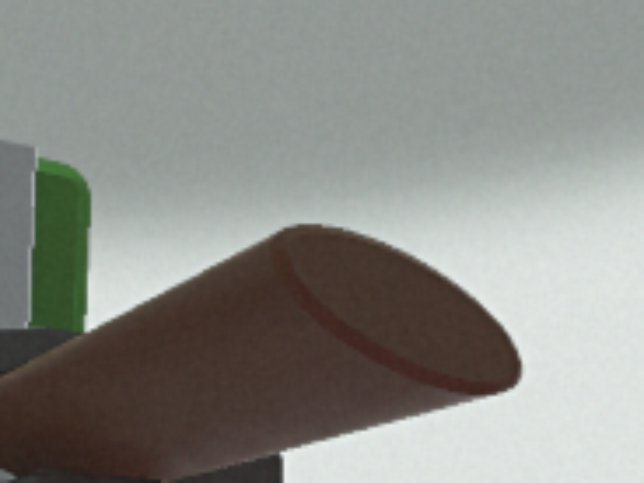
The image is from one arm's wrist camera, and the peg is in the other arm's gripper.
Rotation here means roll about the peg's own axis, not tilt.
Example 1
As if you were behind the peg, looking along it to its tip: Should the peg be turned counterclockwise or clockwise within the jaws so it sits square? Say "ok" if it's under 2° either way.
clockwise

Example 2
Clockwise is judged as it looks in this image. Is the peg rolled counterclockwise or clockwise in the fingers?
clockwise

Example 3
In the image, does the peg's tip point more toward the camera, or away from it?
toward
